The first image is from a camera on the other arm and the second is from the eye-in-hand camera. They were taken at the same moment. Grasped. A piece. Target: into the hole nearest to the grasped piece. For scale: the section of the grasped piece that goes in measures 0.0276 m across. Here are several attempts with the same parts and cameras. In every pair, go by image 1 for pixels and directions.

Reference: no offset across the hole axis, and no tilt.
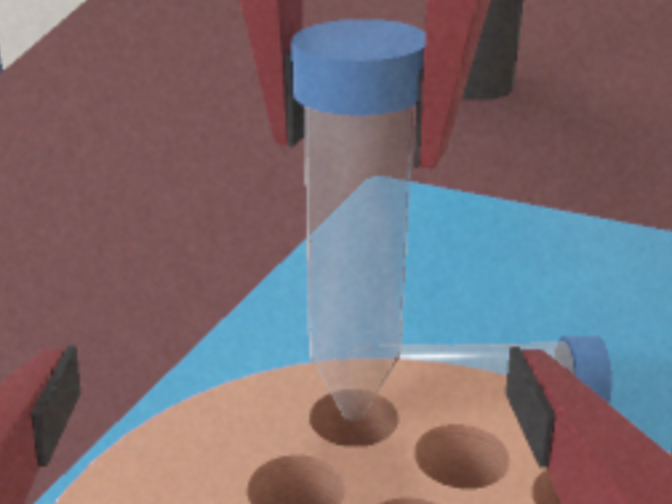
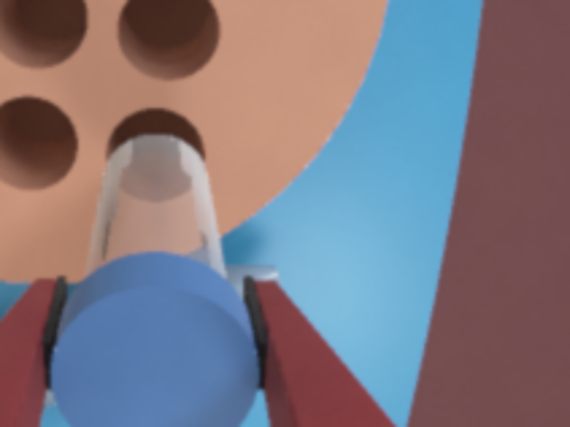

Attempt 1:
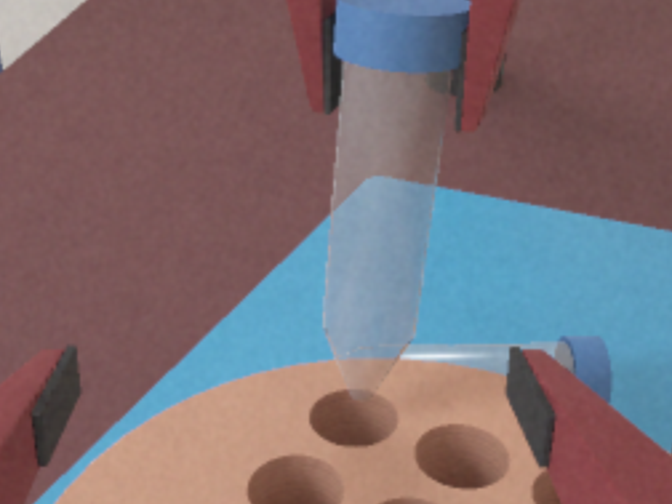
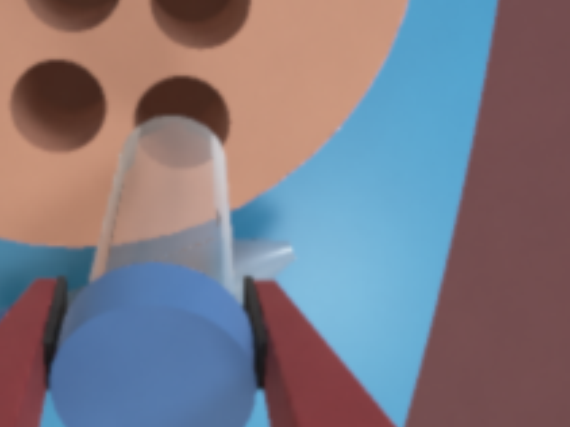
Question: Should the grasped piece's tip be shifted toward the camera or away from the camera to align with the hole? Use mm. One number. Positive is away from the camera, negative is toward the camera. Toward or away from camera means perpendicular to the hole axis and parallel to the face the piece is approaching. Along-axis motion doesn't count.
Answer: 0

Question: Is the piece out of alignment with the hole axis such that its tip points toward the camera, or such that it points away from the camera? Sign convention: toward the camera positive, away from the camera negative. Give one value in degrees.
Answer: +3

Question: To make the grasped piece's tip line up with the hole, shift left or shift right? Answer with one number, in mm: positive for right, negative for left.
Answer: -2

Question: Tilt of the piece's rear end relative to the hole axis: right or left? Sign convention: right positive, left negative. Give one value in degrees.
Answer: +4

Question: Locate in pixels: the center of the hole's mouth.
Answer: [353, 417]

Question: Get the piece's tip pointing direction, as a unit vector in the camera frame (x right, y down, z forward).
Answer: [-0.04, 0.86, 0.51]

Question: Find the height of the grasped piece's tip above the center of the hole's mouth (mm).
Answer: 9 mm

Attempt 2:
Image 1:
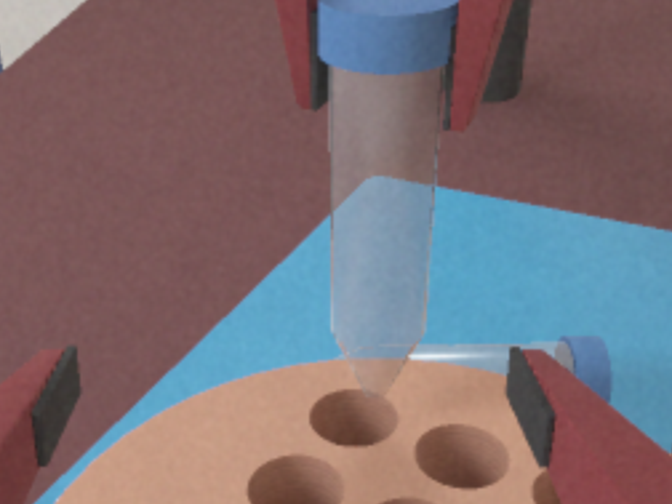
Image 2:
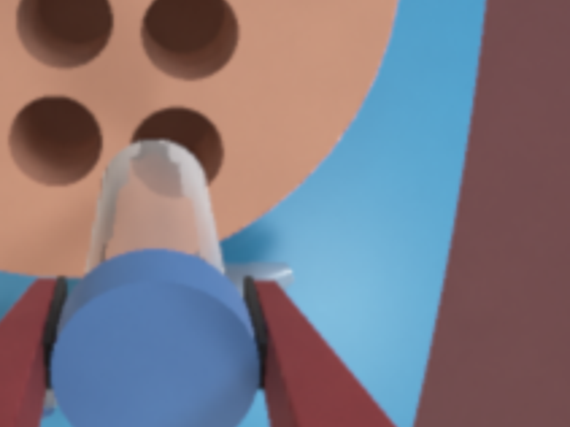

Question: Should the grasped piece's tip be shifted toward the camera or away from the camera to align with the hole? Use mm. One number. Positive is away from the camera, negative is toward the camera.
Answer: +2

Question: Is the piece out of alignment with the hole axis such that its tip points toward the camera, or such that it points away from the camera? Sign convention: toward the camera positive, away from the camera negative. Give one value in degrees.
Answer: 0

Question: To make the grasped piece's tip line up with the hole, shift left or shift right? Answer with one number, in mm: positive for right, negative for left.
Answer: -7

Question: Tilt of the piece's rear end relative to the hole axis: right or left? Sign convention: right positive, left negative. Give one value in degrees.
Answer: 0

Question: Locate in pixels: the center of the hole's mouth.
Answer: [353, 417]

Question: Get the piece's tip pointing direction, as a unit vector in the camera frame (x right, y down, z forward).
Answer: [0.03, 0.83, 0.56]

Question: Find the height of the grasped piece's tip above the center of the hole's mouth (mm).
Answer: 12 mm

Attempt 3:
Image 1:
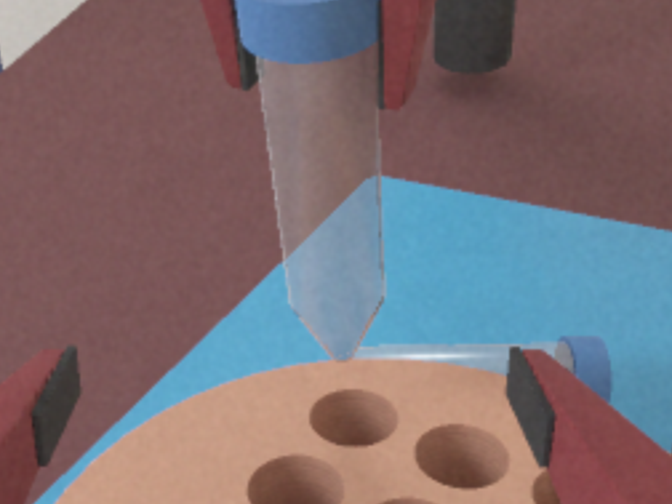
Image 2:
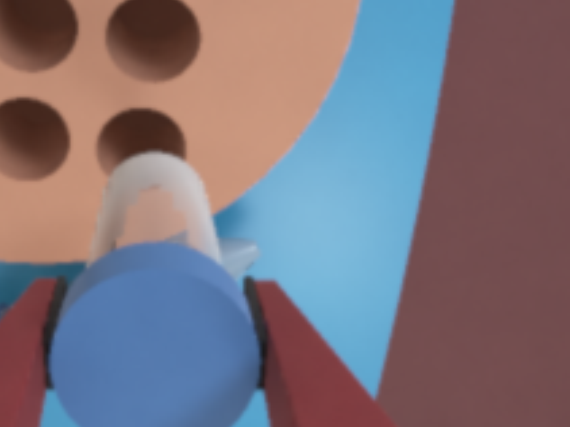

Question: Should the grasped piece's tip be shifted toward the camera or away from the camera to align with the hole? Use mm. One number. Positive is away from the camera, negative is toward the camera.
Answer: -1

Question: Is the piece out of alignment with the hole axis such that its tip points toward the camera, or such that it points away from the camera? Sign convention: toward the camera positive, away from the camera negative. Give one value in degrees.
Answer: -9

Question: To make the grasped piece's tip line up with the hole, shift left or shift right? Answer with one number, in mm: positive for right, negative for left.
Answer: +4

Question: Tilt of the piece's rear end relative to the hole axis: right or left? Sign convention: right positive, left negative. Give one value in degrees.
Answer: -4

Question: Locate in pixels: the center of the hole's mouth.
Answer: [353, 417]

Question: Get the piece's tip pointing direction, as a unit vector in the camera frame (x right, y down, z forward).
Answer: [0.11, 0.73, 0.67]

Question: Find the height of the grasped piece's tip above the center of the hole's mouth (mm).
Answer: 23 mm

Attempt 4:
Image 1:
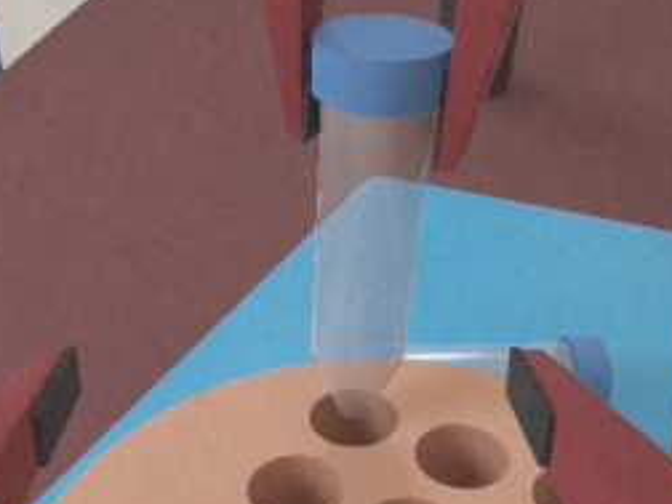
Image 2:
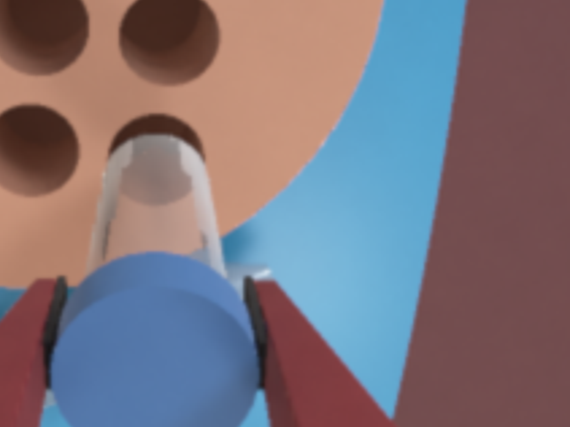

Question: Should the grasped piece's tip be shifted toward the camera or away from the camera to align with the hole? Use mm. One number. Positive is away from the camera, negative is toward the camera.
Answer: +2

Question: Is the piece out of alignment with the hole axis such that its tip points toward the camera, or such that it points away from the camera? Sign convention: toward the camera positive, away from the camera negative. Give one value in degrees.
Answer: -2

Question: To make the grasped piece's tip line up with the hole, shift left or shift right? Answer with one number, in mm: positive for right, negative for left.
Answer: 0

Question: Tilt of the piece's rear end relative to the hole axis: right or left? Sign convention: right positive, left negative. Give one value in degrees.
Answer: +3

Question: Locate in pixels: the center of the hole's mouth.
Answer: [353, 417]

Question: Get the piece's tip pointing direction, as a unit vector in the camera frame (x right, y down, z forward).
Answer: [-0.01, 0.81, 0.59]

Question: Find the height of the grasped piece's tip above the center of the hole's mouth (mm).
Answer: 4 mm
